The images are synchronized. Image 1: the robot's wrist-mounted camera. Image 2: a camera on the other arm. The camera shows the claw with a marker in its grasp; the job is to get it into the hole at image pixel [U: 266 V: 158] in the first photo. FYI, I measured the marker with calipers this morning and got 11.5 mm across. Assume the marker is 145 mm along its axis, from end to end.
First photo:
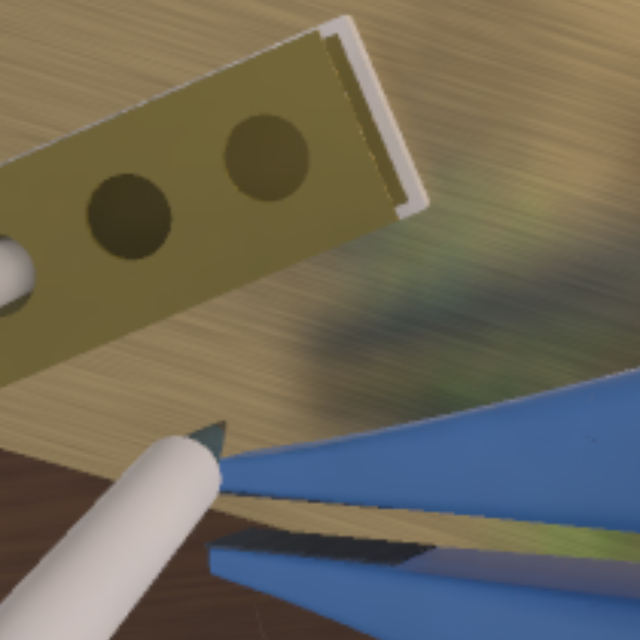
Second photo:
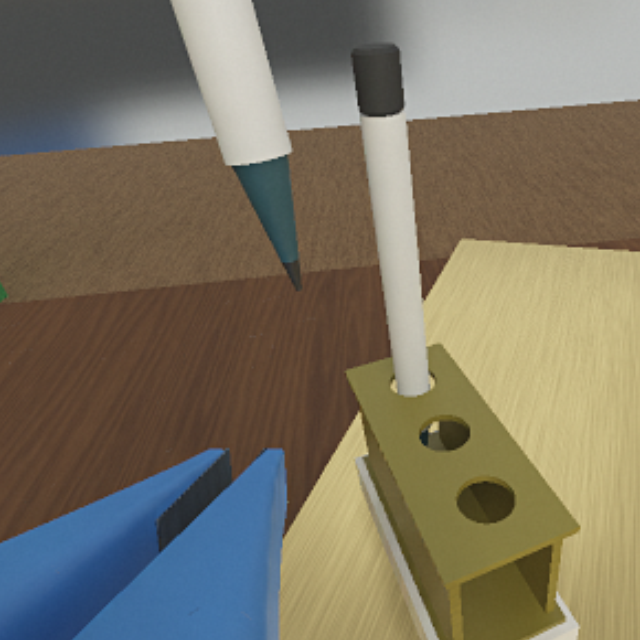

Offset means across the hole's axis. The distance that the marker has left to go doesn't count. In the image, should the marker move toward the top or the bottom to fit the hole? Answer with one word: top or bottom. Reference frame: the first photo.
top
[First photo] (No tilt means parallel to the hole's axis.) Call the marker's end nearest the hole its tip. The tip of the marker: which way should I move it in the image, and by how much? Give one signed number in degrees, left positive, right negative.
5.9°
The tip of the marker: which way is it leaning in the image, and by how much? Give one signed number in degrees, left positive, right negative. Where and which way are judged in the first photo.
-5.9°
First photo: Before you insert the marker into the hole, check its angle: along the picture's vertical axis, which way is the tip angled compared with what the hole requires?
Up
